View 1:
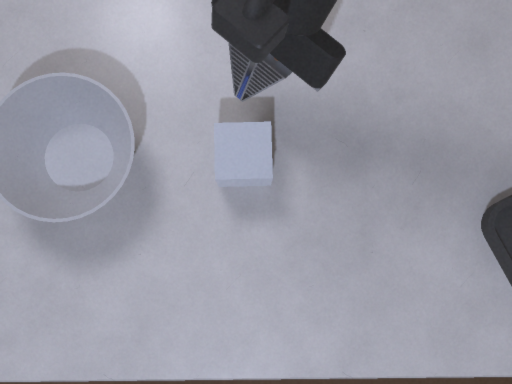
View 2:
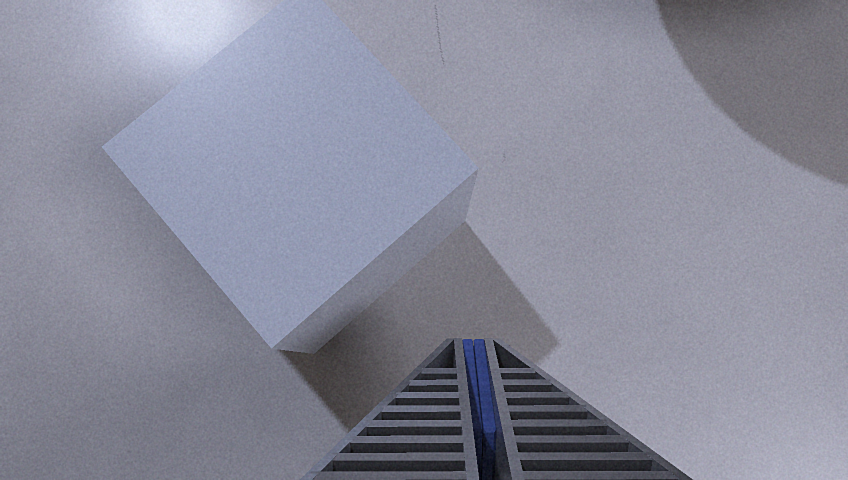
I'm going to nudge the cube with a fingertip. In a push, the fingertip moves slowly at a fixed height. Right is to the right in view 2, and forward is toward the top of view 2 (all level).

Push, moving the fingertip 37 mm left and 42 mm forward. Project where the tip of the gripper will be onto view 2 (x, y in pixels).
[311, 185]

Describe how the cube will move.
It slides along with almost no turn.

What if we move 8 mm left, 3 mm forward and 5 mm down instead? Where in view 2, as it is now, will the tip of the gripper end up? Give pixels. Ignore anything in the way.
[435, 354]

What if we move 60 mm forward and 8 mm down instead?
[467, 121]

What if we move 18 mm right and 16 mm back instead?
[554, 437]
